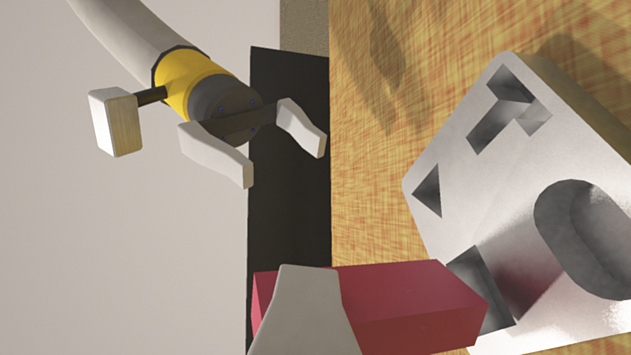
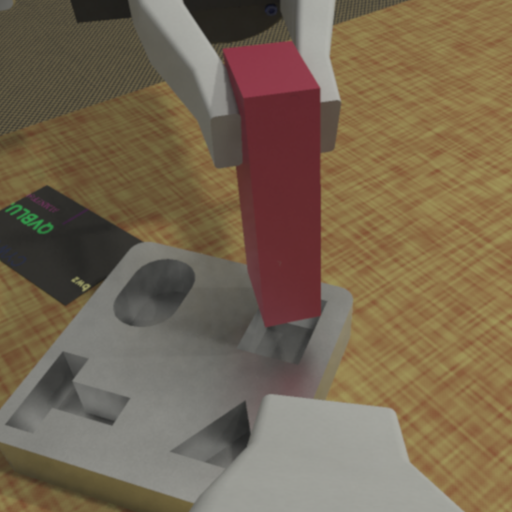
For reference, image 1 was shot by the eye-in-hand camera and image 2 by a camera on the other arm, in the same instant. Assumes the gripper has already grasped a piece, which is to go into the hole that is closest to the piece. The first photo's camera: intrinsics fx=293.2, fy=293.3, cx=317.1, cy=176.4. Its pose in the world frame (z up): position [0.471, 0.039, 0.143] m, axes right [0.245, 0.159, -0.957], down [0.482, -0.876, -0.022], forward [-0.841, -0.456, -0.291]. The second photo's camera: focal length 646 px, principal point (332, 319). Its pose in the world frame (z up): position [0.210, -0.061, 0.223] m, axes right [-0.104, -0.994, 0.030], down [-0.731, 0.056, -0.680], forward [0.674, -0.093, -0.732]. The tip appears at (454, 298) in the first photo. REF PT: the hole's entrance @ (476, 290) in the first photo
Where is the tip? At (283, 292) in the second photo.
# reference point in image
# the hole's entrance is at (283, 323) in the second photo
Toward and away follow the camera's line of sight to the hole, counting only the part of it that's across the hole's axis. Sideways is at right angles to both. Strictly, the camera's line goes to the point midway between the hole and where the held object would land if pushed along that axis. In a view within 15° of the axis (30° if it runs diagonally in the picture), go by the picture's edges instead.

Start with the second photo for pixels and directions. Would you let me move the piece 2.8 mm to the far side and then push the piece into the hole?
No. That move goes the wrong way. Turn the piece 34° clockwise, as seen from its back end. Shift the piece 2.8 mm to the near side. Then guide it straight in.
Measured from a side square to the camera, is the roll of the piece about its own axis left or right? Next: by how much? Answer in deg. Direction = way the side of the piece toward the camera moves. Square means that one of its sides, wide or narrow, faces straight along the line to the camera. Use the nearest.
Right, 11°
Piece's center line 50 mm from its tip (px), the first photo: (360, 310)
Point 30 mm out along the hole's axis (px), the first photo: (425, 296)
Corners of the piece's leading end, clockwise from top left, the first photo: (436, 258), (489, 303), (474, 345), (426, 294)
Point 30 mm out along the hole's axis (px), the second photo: (281, 271)
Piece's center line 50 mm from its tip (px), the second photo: (276, 189)
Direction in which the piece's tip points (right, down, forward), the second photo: [-0.01, 0.69, 0.72]
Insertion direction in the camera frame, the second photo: [-0.03, 0.68, 0.73]
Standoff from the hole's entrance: 15.5 mm
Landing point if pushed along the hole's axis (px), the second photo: (284, 318)
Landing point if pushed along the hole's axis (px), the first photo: (479, 295)
